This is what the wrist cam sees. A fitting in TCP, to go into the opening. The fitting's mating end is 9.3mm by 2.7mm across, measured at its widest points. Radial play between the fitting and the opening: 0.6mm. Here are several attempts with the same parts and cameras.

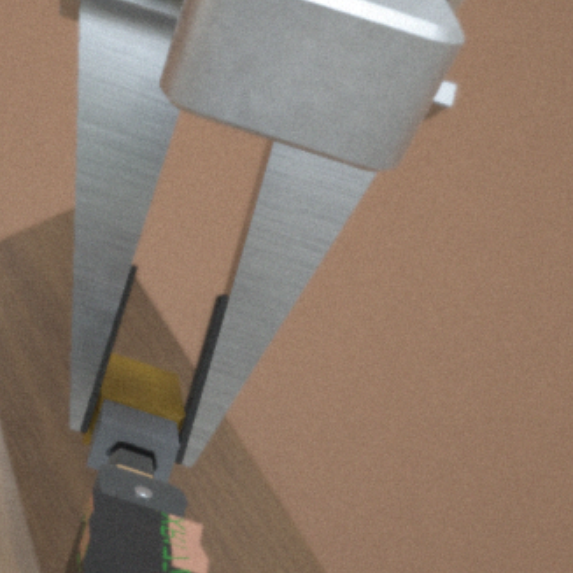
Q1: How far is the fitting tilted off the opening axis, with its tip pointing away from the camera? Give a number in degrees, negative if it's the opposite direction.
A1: 0.0
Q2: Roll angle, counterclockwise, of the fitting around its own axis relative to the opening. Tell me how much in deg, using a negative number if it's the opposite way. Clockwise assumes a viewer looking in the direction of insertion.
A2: 0.0
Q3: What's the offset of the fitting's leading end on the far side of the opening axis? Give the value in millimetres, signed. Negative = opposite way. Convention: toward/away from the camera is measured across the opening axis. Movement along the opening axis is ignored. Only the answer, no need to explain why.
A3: -0.2
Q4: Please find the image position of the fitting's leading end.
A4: (133, 459)
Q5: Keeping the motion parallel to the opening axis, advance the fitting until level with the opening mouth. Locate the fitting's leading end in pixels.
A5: (133, 455)

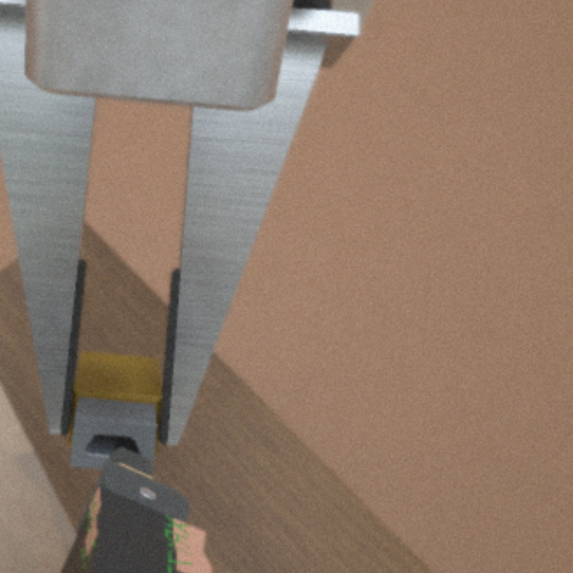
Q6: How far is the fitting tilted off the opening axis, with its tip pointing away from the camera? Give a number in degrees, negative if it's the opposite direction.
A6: -0.6
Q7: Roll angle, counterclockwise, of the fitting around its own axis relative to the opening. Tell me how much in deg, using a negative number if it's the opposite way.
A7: -18.6
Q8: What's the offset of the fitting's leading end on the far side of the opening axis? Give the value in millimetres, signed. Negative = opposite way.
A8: 1.9
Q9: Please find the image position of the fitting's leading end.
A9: (133, 459)
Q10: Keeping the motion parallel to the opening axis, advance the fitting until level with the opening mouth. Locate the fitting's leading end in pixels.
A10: (133, 456)

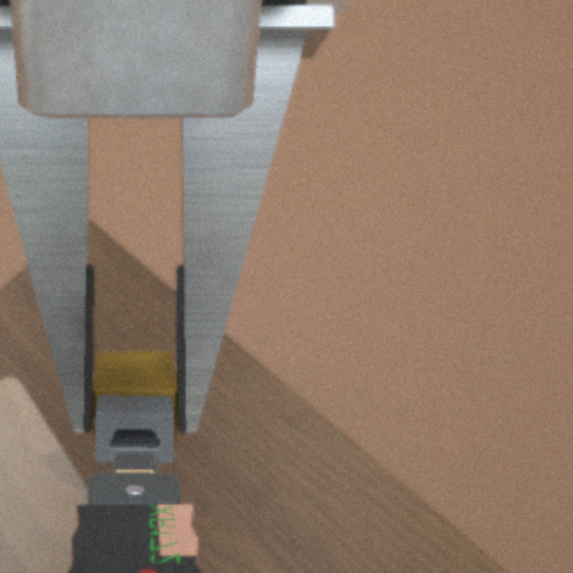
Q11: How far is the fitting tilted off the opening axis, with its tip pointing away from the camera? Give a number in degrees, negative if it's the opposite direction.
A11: 0.0
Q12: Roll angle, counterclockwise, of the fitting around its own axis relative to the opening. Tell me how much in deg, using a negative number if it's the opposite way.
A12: 0.0
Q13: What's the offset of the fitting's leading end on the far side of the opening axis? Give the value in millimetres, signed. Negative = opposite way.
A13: 0.0
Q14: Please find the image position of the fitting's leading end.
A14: (134, 459)
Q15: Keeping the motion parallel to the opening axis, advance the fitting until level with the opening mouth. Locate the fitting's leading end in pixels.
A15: (134, 439)

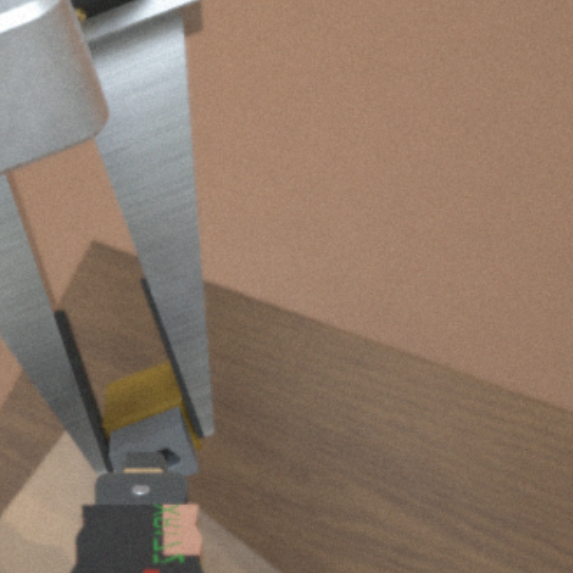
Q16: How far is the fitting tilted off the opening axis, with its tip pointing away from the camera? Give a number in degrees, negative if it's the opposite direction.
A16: -0.1
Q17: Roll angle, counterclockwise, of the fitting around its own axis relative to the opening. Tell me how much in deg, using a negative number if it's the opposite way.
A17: -20.2
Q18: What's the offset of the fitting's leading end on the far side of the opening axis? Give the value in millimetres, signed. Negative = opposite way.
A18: -4.3
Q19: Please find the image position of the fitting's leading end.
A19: (143, 458)
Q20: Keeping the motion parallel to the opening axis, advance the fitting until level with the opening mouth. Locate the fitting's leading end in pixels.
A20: (143, 442)

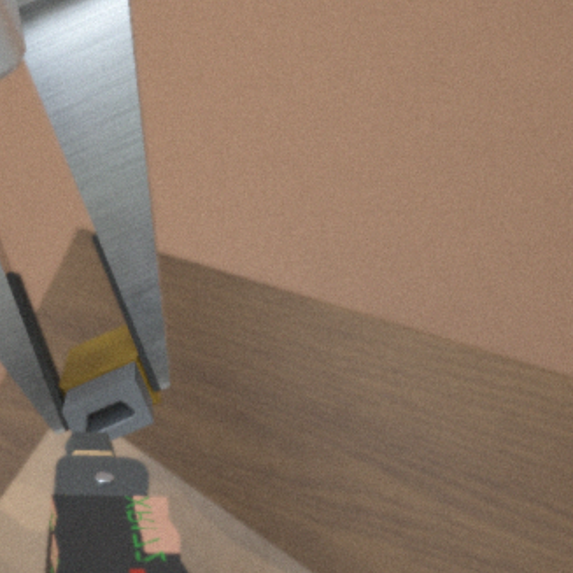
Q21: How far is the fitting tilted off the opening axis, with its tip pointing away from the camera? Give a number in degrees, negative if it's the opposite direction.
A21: -3.4
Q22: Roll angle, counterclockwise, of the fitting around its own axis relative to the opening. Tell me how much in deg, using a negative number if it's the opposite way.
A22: -28.5
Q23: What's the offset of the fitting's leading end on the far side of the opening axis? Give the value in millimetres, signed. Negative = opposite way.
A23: 2.0
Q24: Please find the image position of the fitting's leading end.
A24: (89, 438)
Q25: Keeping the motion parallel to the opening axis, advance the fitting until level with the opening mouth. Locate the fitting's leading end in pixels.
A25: (91, 424)

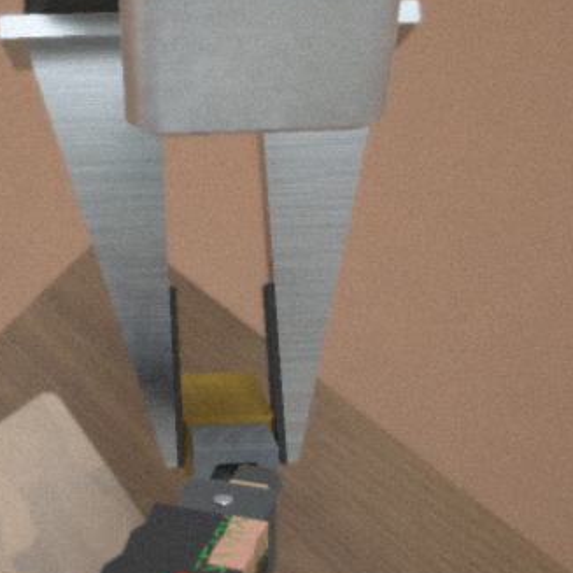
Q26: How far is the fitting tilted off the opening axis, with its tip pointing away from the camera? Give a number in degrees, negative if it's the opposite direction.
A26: 7.5
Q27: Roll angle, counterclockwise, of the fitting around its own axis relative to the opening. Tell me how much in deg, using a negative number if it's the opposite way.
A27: -2.4
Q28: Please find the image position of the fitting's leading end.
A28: (258, 473)
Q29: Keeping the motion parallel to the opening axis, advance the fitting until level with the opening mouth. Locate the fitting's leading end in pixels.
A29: (257, 469)

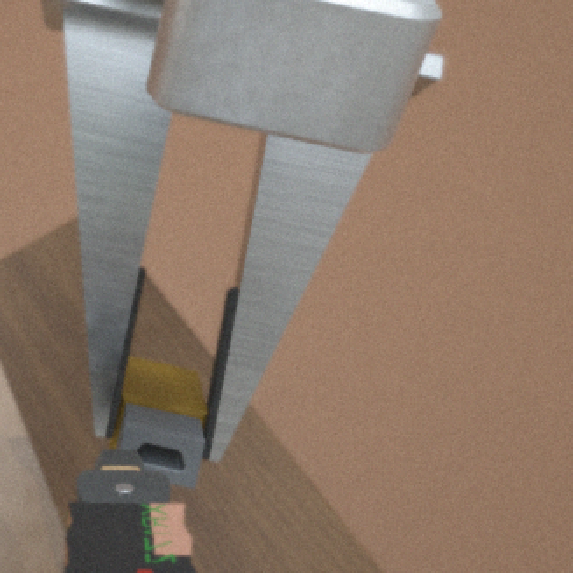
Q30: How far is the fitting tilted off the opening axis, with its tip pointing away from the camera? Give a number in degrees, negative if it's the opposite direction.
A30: -0.7
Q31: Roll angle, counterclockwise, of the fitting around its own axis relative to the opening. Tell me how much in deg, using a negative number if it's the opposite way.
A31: 10.2
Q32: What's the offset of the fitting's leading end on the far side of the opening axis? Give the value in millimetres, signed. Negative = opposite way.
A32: -1.6
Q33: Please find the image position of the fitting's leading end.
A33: (119, 456)
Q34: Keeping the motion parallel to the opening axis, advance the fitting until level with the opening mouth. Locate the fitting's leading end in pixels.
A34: (119, 449)

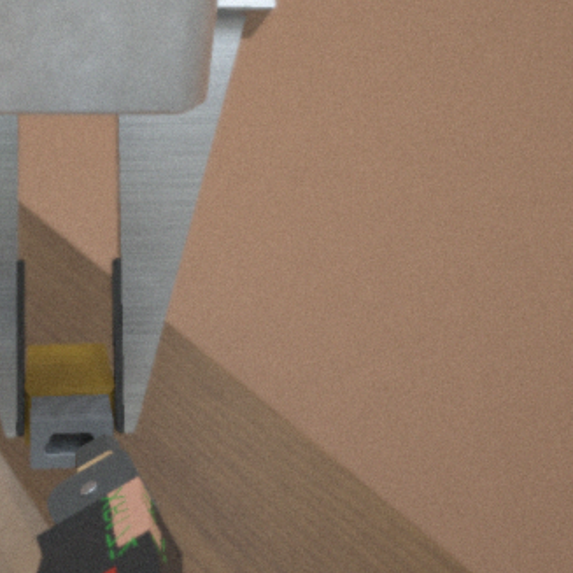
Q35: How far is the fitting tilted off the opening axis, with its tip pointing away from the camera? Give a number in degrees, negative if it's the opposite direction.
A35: -0.2
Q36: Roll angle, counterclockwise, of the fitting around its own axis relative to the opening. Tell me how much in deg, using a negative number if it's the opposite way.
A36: 28.5
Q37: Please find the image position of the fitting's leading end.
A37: (93, 447)
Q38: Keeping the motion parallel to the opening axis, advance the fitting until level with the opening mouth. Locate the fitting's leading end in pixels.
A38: (93, 441)
